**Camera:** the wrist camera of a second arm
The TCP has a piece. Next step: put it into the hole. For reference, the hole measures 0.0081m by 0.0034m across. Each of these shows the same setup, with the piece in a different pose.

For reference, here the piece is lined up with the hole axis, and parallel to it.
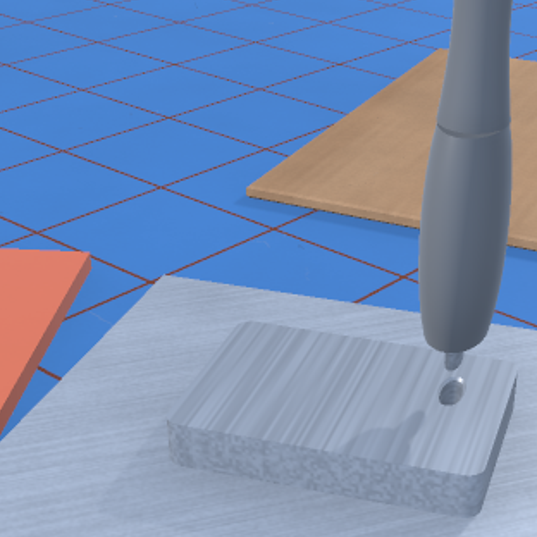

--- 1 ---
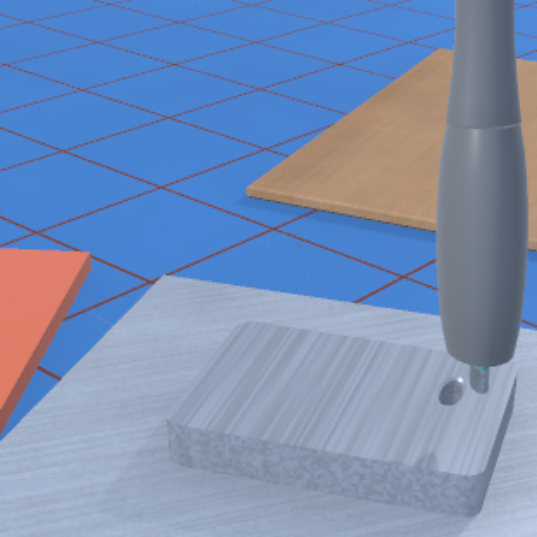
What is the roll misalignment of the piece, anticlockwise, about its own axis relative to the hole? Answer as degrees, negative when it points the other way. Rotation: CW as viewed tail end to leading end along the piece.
+19.5

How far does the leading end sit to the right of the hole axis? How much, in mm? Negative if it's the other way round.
+4.0

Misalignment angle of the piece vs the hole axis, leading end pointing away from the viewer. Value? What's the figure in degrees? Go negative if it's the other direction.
-10.7

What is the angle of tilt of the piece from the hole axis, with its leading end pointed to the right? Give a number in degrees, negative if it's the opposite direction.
+4.2
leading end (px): (479, 385)
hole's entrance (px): (451, 390)
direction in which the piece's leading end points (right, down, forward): [0.02, 0.92, 0.39]

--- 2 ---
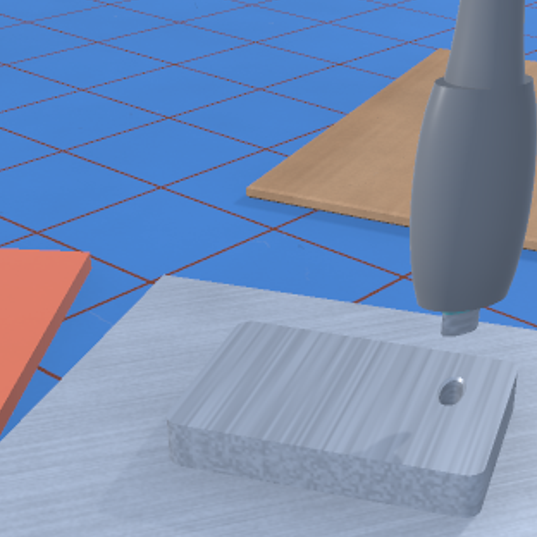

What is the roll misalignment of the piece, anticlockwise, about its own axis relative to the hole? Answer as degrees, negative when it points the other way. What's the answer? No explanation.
-36.5

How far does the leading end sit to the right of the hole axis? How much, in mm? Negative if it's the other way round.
+0.5

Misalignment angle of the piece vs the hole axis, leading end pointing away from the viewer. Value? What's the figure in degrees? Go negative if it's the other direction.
-4.3

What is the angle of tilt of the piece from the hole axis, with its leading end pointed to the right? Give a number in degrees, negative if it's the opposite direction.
-0.9
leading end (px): (459, 331)
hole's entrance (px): (451, 390)
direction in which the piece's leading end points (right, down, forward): [-0.05, 0.86, 0.50]

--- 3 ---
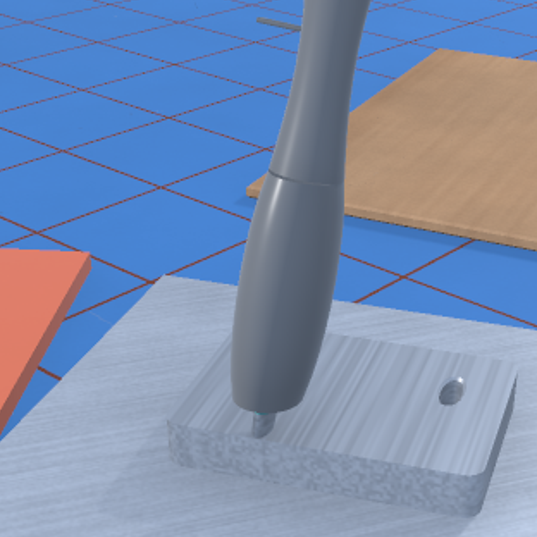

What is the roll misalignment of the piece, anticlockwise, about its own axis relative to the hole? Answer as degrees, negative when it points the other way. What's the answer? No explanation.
-0.7

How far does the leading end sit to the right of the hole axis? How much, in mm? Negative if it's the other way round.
-27.9

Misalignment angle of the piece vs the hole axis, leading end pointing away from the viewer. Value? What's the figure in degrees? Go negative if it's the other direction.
-11.4

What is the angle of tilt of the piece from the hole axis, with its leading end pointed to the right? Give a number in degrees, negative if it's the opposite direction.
-9.4
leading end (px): (262, 430)
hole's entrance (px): (451, 390)
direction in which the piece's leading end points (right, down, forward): [-0.19, 0.90, 0.38]

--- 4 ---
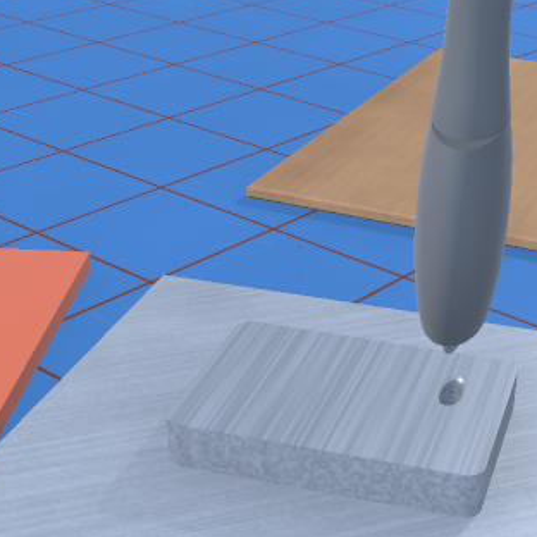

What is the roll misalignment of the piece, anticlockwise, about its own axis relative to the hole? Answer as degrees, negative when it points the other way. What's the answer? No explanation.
+1.3

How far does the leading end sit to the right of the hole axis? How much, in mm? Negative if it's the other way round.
-0.5

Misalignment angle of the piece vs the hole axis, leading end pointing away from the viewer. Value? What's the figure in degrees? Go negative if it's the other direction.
+13.2
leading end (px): (452, 338)
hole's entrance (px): (451, 390)
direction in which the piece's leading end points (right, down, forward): [-0.01, 0.68, 0.73]

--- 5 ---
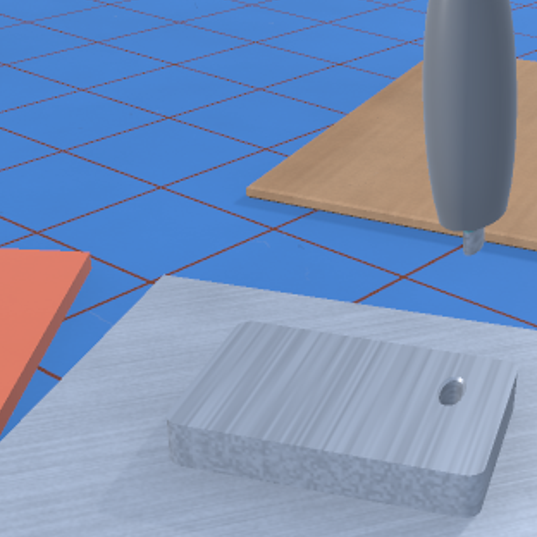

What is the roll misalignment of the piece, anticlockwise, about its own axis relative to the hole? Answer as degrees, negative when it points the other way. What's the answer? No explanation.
-4.7

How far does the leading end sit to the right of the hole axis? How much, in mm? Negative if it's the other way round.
+1.6

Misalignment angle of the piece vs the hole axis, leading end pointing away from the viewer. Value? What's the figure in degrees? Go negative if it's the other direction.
-1.2

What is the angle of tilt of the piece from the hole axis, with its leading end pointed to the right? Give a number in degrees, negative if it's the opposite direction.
+5.9
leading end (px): (474, 246)
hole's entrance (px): (451, 390)
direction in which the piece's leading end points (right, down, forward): [0.07, 0.84, 0.53]

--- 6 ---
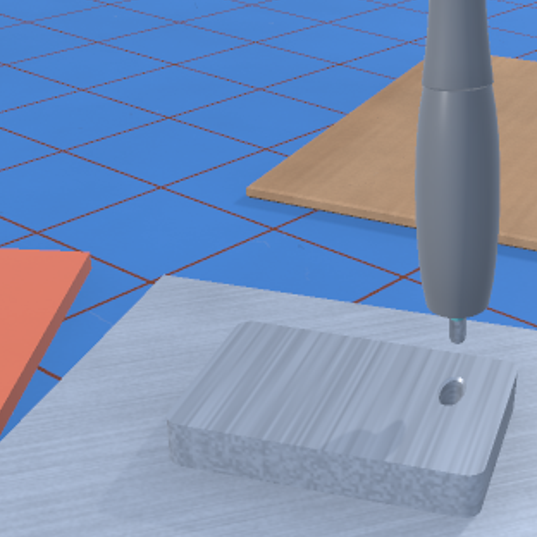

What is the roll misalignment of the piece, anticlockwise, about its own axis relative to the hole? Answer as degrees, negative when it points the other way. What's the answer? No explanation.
+10.7

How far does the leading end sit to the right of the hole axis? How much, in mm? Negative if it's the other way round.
+0.3

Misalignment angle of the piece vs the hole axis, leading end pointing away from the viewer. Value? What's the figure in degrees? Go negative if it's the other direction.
-8.0

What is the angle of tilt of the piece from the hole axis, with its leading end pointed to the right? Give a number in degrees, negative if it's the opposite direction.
+4.4
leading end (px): (457, 336)
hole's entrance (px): (451, 390)
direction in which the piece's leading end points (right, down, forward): [0.04, 0.90, 0.43]

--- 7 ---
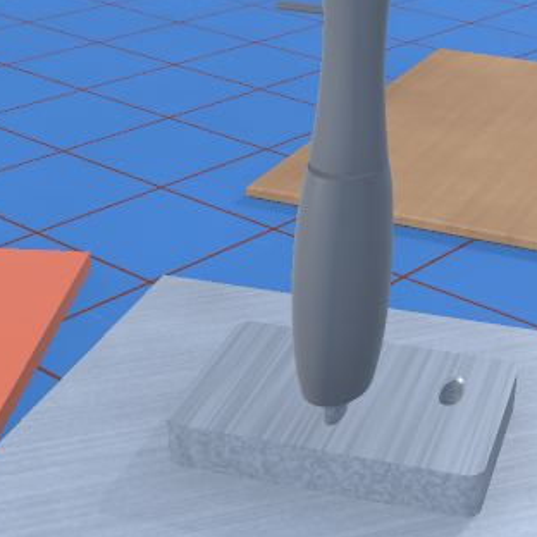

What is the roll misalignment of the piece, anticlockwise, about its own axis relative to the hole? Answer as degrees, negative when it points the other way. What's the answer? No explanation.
-2.2

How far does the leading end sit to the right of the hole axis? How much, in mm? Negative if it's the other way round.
-16.9

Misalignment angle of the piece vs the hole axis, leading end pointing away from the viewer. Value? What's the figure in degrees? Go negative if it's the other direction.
-1.7

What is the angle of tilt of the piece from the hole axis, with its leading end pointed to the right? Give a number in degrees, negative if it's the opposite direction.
-1.6
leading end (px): (335, 413)
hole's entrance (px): (451, 390)
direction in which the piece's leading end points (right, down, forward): [-0.06, 0.84, 0.54]
